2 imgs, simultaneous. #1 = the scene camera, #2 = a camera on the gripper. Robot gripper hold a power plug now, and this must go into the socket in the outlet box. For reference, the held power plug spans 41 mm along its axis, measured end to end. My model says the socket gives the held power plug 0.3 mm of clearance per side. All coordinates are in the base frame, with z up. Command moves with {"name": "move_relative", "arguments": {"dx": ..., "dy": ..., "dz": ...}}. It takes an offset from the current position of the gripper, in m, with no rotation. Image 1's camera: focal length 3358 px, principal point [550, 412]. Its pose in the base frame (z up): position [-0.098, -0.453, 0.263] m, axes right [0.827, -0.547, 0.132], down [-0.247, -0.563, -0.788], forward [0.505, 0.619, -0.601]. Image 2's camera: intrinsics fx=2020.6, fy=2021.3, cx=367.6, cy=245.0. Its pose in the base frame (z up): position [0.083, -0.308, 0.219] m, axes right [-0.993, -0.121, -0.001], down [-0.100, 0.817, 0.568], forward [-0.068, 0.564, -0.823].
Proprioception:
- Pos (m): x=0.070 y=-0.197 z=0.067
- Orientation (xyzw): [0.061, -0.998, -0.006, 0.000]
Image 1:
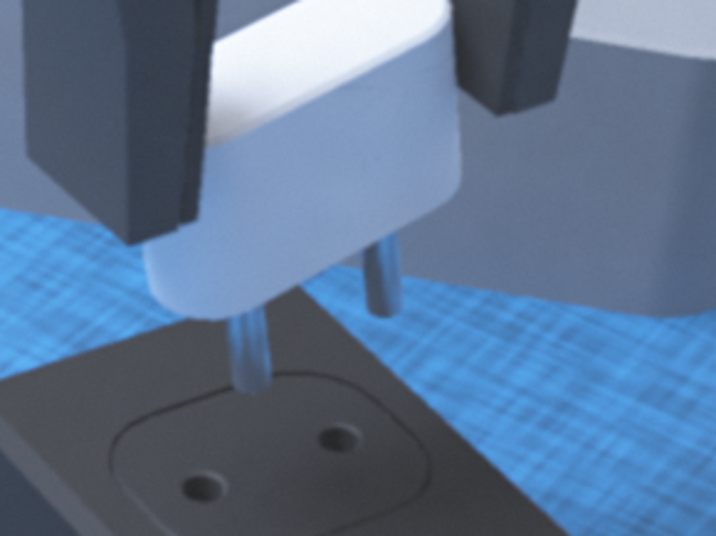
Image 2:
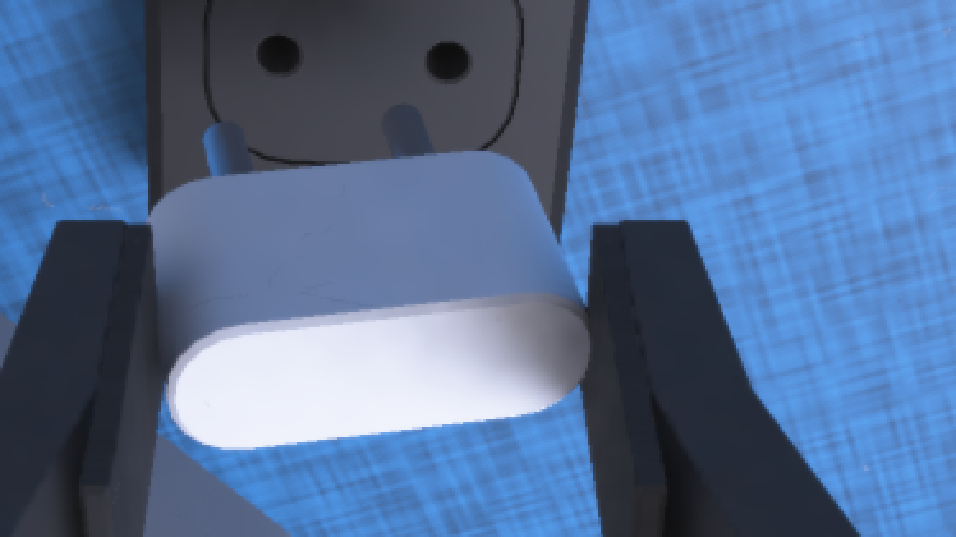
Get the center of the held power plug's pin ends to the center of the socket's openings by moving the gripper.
{"name": "move_relative", "arguments": {"dx": -0.005, "dy": -0.001, "dz": -0.015}}
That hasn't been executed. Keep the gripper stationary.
{"name": "move_relative", "arguments": {"dx": 0.000, "dy": 0.000, "dz": 0.000}}
